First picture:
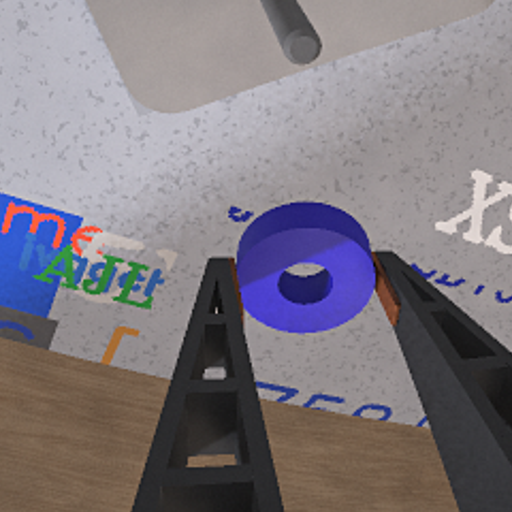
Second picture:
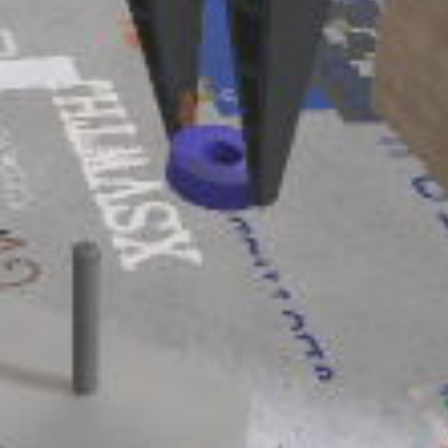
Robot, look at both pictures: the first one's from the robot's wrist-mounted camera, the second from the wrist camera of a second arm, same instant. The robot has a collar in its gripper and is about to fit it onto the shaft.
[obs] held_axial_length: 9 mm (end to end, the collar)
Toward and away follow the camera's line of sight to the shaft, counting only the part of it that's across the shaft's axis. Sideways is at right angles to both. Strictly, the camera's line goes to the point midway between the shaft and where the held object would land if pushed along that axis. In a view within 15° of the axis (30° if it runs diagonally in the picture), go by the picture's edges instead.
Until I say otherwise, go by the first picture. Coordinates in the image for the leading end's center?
(303, 255)
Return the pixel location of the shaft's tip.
(303, 49)
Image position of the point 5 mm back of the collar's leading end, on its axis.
(304, 271)
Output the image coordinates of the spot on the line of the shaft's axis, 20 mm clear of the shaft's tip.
(329, 98)
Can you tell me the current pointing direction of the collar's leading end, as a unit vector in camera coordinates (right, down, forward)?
[0.05, -0.58, 0.81]
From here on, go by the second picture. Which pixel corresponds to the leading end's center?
(217, 180)
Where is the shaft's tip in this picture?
(85, 245)
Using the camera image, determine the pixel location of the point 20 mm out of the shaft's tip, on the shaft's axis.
(86, 173)
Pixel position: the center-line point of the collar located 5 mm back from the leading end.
(220, 165)
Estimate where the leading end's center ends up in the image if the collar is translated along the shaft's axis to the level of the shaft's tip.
(216, 195)
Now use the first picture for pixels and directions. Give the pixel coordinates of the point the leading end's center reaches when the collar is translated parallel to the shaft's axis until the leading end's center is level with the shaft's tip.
(300, 243)
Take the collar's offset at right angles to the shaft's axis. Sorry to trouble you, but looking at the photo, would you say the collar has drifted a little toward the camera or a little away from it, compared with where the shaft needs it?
away
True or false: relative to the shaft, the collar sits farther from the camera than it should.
True
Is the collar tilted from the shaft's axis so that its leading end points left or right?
Right
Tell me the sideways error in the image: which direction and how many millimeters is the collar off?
Left, 13.4 mm
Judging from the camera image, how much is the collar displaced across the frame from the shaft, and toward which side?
13.4 mm toward the left
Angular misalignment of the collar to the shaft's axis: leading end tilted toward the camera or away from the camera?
Away
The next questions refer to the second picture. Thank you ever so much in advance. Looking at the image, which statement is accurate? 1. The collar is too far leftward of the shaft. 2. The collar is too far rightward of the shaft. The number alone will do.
2
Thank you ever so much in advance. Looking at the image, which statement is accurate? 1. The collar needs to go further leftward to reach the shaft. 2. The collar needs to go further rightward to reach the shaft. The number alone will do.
1
